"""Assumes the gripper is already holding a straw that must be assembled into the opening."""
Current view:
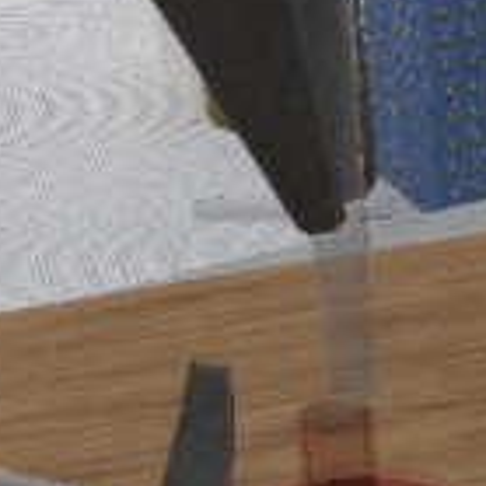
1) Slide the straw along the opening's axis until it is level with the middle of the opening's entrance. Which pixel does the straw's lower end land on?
[353, 404]

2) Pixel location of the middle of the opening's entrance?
[333, 416]

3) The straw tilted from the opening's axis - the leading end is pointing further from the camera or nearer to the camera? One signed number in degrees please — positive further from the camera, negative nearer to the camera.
2

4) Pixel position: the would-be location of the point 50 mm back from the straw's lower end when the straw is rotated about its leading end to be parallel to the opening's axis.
[327, 156]

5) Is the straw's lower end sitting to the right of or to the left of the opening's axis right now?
Right

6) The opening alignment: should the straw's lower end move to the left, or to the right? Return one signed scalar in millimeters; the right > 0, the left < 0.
-4.3

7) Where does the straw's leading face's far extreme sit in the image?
[350, 378]

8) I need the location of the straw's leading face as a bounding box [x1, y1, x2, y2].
[326, 378, 378, 407]

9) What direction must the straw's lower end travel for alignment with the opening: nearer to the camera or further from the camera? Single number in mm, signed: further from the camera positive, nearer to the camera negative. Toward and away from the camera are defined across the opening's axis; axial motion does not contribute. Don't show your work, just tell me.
-3.7

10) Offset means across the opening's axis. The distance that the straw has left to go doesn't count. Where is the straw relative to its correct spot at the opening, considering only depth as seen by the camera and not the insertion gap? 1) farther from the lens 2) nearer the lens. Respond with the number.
1

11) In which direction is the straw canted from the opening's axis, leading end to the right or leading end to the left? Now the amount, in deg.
Left, 1 degree

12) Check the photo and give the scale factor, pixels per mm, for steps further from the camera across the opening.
2.8

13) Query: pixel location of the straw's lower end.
[352, 392]

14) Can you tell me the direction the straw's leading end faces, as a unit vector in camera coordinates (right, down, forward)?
[0.05, 0.85, 0.53]

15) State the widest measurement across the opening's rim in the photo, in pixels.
63 px

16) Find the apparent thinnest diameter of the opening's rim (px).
34 px
